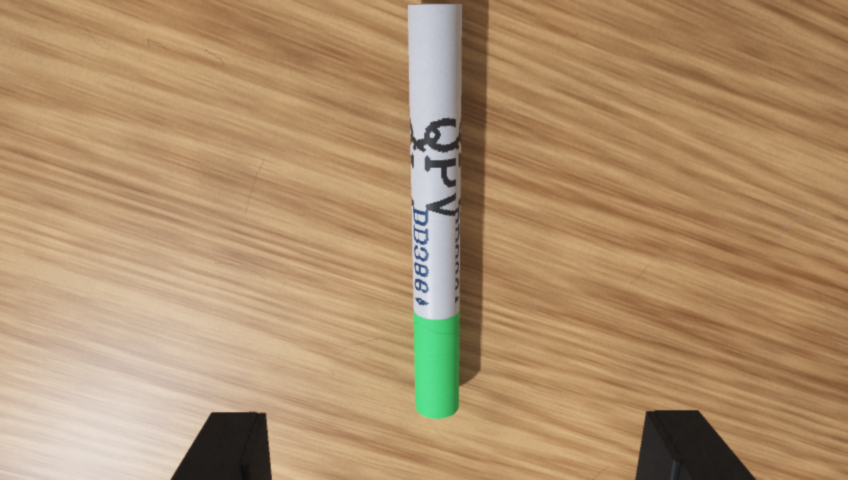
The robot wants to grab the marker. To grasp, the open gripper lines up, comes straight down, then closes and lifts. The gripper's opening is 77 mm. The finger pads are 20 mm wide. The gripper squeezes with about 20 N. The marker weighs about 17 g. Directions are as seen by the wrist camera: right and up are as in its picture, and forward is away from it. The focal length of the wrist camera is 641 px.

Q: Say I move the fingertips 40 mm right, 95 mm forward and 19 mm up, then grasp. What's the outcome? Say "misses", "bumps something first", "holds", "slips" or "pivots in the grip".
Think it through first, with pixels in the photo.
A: Open fingertips: [445, 308] and [660, 308]
Their height above the table: 5 mm
Way in: a finger hits the marker at [437, 342].
Answer: bumps something first
